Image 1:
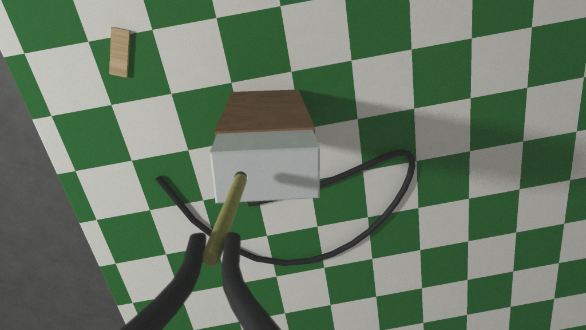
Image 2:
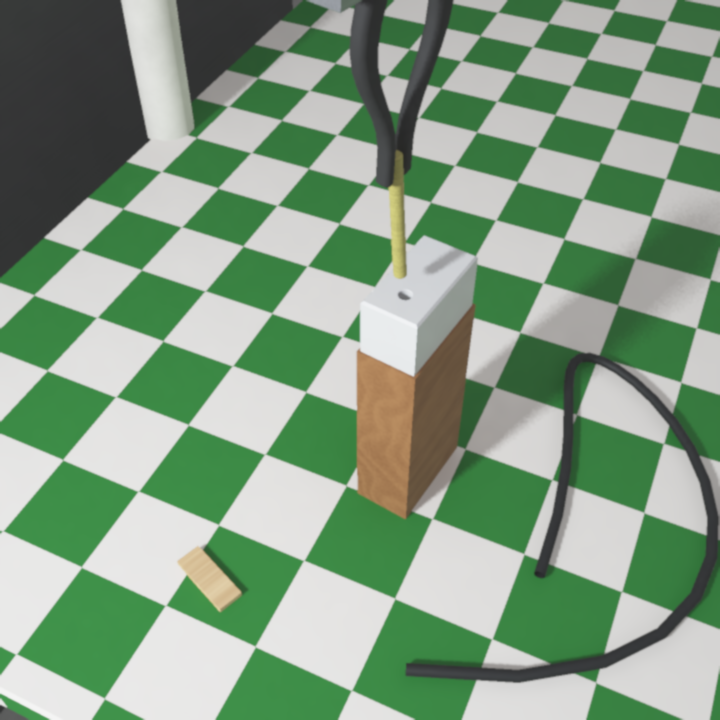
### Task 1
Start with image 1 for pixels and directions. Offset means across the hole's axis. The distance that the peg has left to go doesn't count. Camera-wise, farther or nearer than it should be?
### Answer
Nearer
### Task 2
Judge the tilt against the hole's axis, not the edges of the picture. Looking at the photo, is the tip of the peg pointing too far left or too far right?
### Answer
It's pointing too far right.
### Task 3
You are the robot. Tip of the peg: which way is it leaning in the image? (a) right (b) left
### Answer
a
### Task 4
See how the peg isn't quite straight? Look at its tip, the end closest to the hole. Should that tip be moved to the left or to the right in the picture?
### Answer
Left
